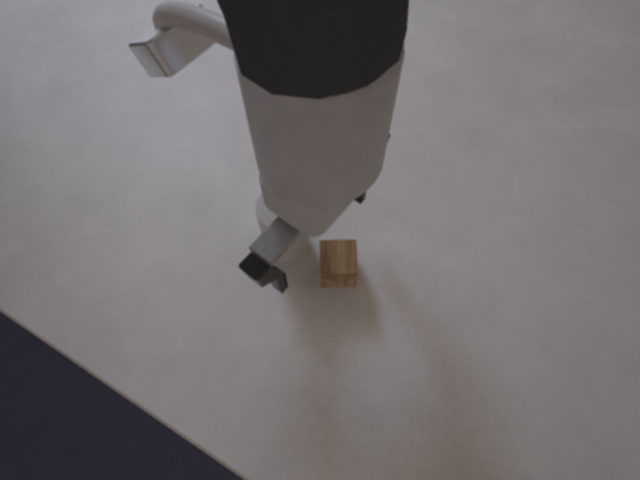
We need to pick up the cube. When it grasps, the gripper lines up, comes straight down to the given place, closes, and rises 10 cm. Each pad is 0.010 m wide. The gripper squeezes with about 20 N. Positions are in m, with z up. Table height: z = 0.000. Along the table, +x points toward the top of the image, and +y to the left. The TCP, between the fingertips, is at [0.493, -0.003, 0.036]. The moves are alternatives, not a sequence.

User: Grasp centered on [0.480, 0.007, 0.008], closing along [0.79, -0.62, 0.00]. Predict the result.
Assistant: It slips out as the fingers close.

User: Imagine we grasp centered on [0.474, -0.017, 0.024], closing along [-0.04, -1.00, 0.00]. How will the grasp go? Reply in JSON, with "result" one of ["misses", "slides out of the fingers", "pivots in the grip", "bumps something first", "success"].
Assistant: {"result": "success"}

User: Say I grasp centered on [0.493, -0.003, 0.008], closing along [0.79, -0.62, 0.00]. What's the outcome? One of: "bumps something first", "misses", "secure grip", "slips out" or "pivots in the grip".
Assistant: slips out

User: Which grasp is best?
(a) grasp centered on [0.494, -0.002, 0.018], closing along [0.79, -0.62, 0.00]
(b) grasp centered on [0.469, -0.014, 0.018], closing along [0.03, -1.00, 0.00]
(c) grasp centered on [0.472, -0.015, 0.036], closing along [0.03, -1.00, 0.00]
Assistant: (b)
